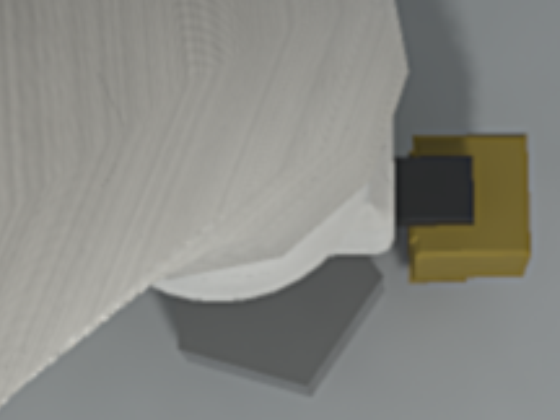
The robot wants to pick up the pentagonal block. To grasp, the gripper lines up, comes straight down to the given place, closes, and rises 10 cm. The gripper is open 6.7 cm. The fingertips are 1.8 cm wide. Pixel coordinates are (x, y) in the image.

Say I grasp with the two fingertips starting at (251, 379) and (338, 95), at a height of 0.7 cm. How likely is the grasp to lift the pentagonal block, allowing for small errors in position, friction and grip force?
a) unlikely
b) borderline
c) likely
b
